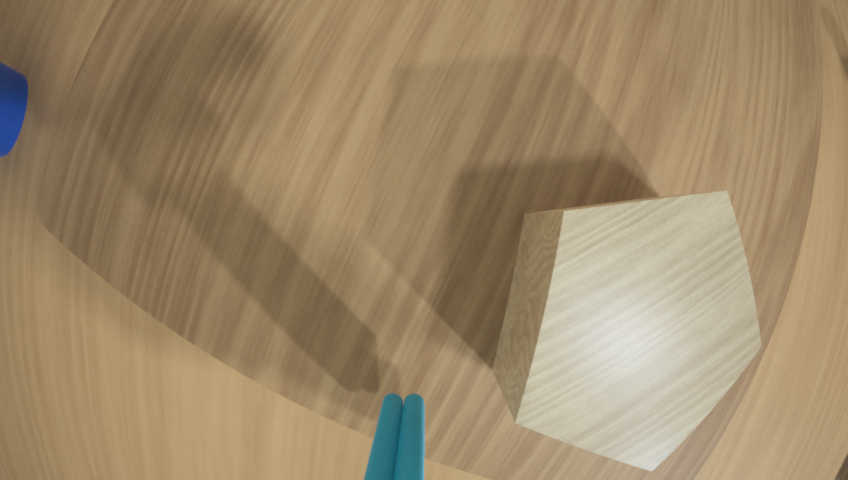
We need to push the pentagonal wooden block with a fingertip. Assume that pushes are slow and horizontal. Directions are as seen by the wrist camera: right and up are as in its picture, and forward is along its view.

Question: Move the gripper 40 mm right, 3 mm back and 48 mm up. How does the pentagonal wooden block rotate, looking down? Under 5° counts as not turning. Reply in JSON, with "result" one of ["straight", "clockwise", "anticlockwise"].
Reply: {"result": "clockwise"}

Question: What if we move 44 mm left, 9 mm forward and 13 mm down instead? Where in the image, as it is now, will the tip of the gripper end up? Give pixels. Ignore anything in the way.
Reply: (283, 433)

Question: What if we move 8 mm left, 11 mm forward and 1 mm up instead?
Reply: (380, 403)

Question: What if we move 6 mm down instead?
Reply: (404, 437)
